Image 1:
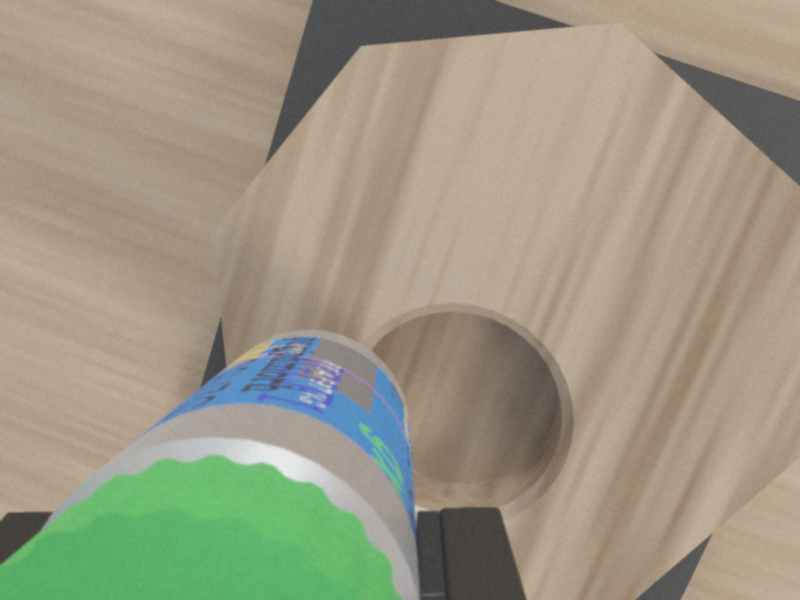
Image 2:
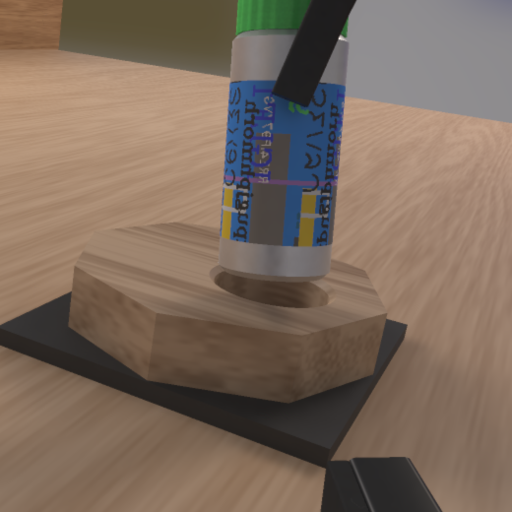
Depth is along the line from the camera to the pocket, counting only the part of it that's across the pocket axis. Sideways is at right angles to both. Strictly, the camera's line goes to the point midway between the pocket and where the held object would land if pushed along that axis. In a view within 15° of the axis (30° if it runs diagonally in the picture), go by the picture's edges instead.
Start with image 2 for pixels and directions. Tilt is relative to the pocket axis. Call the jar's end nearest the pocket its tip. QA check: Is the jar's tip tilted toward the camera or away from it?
The tip is tilted 9° toward the camera.

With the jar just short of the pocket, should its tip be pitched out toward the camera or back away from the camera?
Back away from the camera

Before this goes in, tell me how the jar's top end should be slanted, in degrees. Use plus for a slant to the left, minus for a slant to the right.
-6°

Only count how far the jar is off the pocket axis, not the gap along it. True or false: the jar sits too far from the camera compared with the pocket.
False

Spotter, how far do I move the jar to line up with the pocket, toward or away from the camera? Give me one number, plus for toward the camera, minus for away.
-24.4 mm

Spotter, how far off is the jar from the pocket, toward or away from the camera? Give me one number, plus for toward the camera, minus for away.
+24.4 mm
